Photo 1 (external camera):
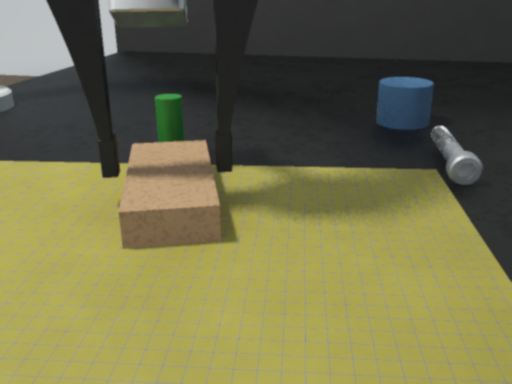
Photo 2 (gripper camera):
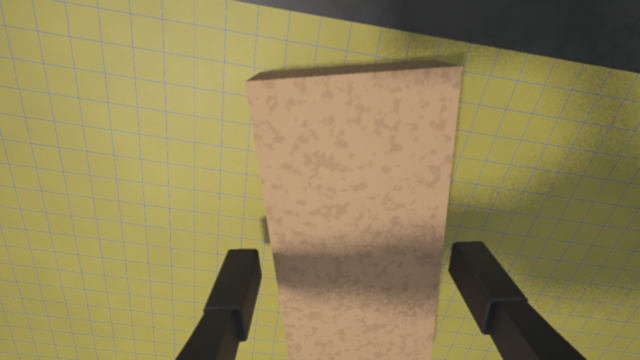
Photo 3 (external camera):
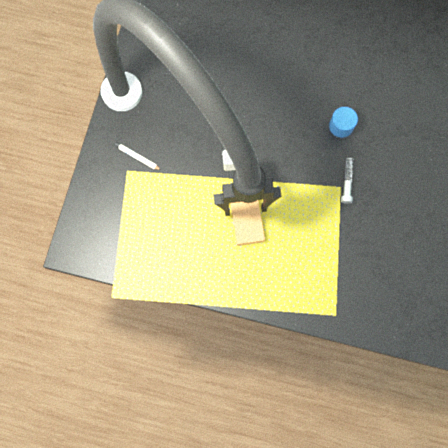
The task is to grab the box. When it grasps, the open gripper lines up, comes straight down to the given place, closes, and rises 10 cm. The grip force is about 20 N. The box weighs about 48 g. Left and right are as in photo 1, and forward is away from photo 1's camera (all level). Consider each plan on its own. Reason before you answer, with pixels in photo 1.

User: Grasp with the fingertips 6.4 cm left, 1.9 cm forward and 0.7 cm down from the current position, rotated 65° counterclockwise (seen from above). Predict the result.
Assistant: Open fingertips: [58, 187] and [112, 157]
Their height above the table: 1.6 cm
Way in: clear.
Between the pads: nothing. They close 1.3 cm to the side of it.
Answer: The fingers miss it, and close on air.

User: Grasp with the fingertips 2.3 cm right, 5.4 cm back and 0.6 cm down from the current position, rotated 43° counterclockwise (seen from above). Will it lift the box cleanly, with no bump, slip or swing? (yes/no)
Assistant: Open fingertips: [149, 230] and [229, 194]
Their height above the table: 1.6 cm
Way in: clear.
The fingers overlap it by 0.8 cm from their tips.
They meet a corner or a slope.
That's too steep for friction to hold.
Answer: no

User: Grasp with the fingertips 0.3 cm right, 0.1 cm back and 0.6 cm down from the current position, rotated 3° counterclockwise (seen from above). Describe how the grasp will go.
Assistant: Open fingertips: [123, 182] and [220, 176]
Their height above the table: 1.7 cm
Way in: clear.
The fingers overlap it by 0.8 cm from their tips.
Width at the pads: 5.8 cm
Once gripped, the pads press on it head-on.
Weight: about 48 g
Center of mass: [170, 185], 0.1 cm horizontally from the middle of where it's gripped
The pads can hold that.
Answer: It's held firmly, and lifts cleanly.

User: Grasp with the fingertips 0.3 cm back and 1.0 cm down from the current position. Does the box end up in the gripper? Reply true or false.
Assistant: Open fingertips: [120, 189] and [217, 184]
Their height above the table: 1.2 cm
Way in: clear.
The fingers overlap it by 1.2 cm from their tips.
Width at the pads: 5.8 cm
Once gripped, the pads press on it head-on.
Weight: about 48 g
Center of mass: [170, 185], 0.1 cm horizontally from the middle of where it's gripped
The pads can hold that.
Answer: true

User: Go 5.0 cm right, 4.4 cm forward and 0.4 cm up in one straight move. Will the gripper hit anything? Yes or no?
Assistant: Path of the gripper's tip: [168, 171] to [240, 147]
Height above the table: 2.2 cm to 2.6 cm
After 0.7 cm, a finger hits the box at [128, 166].
Answer: Yes
